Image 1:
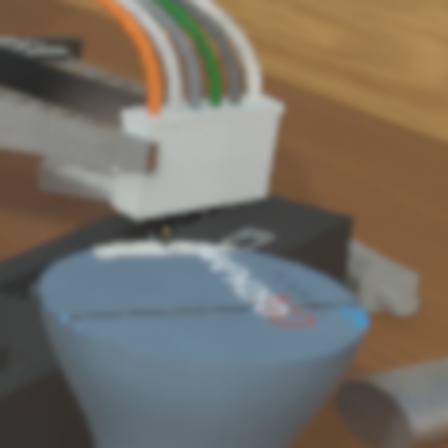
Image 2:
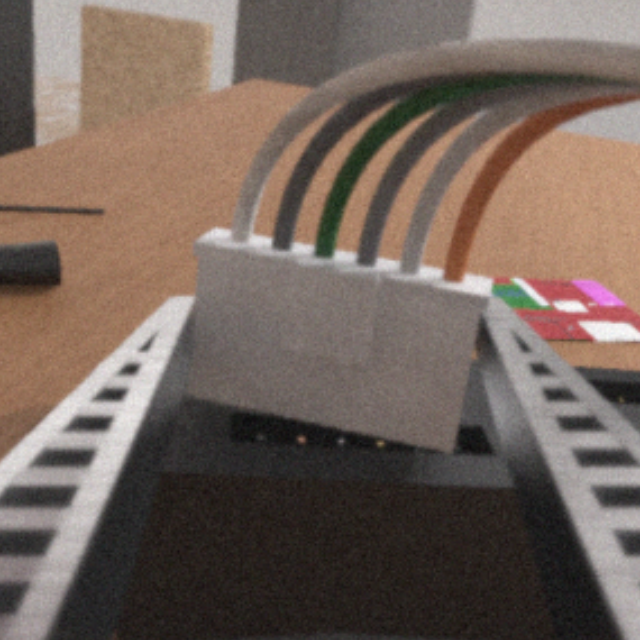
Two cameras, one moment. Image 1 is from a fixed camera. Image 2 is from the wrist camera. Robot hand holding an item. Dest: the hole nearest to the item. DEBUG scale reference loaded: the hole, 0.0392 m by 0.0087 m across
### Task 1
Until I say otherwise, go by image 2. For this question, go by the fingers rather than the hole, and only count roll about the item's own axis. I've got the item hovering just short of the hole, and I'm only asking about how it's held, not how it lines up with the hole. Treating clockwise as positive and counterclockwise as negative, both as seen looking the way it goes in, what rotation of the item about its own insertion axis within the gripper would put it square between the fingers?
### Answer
-12°
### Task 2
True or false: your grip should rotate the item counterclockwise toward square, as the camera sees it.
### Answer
True
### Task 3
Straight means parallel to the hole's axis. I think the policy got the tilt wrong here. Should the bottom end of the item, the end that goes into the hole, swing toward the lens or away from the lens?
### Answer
away
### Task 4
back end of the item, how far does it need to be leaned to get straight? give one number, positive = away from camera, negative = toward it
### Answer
-4°
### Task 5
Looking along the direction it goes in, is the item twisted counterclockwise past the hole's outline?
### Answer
No.
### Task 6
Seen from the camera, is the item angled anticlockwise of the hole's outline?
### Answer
No
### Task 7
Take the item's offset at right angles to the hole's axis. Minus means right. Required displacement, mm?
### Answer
-6.2 mm
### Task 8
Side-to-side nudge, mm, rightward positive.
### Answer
6.2 mm
